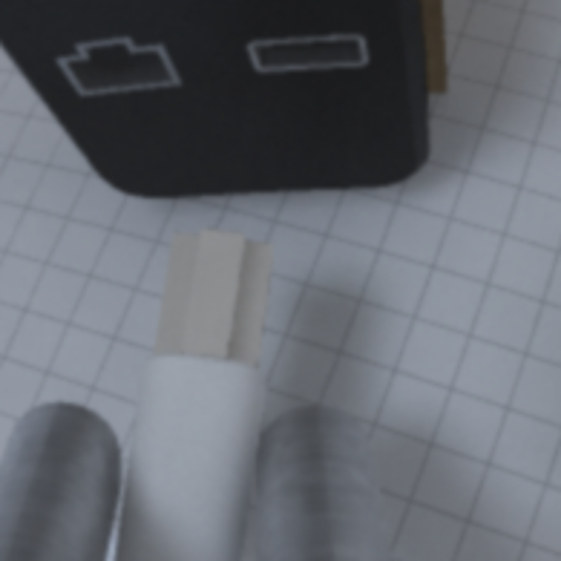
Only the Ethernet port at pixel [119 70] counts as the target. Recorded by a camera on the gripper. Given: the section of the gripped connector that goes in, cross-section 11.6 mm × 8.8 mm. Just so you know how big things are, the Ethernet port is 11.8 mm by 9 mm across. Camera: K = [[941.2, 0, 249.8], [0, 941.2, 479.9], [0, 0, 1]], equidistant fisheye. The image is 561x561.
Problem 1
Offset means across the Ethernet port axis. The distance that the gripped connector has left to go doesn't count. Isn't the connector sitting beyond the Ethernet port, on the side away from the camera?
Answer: Yes

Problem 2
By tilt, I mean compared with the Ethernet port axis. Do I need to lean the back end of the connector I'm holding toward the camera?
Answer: Yes.

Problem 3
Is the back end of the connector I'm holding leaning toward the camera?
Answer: No.

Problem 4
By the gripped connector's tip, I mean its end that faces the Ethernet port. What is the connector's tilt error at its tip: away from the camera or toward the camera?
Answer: The tip is off by 4° toward the camera.

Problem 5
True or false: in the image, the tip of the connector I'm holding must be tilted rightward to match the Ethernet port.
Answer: False

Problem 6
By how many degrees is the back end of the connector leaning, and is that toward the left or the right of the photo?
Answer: 4°, toward the left.

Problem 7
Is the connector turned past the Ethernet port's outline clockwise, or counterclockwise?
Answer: clockwise

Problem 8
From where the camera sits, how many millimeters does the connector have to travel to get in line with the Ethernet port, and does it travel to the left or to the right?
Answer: 14.6 mm, to the left
